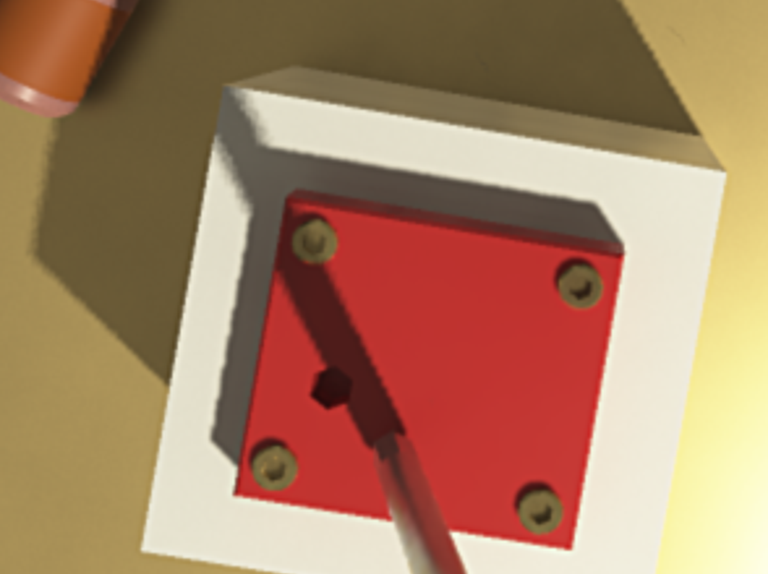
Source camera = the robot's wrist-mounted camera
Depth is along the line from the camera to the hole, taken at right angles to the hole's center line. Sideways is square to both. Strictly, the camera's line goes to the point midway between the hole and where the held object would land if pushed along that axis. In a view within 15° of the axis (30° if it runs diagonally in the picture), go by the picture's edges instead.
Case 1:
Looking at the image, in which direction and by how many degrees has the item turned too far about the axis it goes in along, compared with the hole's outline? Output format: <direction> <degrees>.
counterclockwise 10
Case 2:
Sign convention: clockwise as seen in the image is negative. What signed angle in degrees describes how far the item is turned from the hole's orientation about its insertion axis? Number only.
10
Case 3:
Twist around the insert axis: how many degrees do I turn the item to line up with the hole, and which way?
10°, clockwise
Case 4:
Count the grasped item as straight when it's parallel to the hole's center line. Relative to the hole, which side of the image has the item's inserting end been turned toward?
Left
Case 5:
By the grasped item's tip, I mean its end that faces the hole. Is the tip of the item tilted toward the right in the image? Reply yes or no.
no
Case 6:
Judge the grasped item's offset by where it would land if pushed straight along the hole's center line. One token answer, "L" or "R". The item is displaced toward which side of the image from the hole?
R
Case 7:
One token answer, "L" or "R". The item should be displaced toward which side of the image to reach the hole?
L
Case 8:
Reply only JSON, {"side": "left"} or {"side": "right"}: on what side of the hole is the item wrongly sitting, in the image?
{"side": "right"}
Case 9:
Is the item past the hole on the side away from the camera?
Yes
